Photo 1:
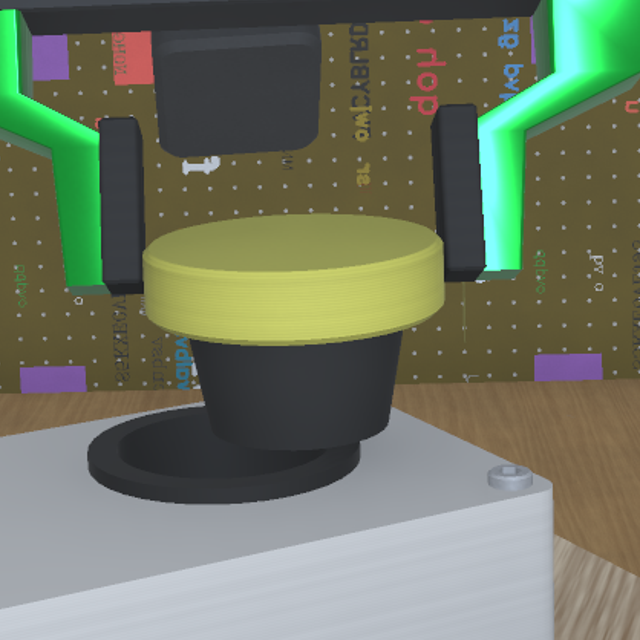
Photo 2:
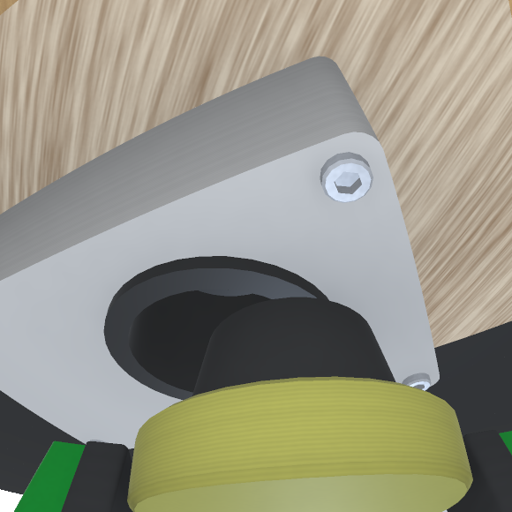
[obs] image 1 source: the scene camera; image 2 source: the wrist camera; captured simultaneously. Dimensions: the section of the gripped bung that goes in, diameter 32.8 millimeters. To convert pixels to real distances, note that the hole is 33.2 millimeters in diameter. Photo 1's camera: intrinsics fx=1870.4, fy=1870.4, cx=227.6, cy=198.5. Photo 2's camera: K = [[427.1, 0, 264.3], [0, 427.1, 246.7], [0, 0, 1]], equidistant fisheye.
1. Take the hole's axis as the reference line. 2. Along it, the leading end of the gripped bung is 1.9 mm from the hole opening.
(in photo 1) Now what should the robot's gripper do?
Shift the gripped bung 11.9 mm left and 3.2 mm to the near side. Then push it straight in.
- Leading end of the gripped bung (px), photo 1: (299, 423)
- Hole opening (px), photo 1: (223, 443)
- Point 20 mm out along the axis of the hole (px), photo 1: (218, 317)
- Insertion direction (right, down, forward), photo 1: [0.04, 0.98, 0.18]
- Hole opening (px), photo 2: (221, 352)
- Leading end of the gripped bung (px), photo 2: (291, 351)
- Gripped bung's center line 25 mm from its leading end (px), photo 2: (300, 496)
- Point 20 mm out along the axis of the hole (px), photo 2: (217, 459)
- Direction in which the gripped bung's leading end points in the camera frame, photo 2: [-0.02, -0.67, 0.75]
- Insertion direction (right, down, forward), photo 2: [-0.02, -0.67, 0.74]
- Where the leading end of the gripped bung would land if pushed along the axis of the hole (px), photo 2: (290, 342)
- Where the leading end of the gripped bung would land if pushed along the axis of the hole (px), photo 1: (299, 434)
